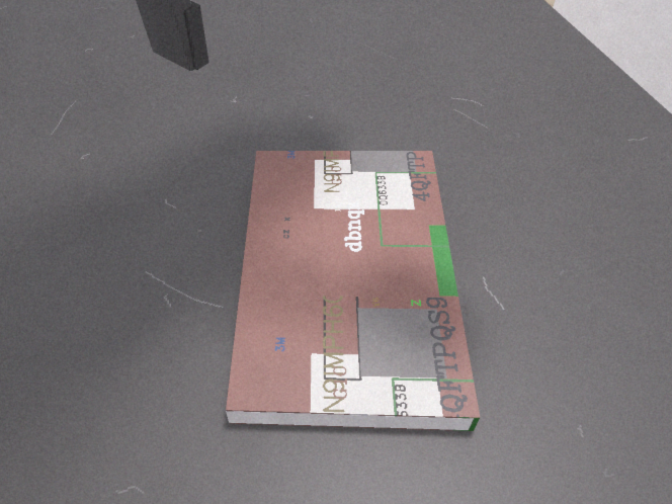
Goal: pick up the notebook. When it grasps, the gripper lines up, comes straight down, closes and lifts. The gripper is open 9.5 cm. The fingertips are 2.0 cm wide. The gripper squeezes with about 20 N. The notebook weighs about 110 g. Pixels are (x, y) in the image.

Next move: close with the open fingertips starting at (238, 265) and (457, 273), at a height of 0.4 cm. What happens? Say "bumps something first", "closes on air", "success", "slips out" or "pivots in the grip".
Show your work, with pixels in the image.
Way in: clear.
The fingers overlap it by 0.8 cm from their tips.
Width at the pads: 8.8 cm
Once gripped, the pads press on it head-on.
Weight: about 110 g
Center of mass: (346, 266), 0.1 cm horizontally from the middle of where it's gripped
The pads can hold that.
Answer: success
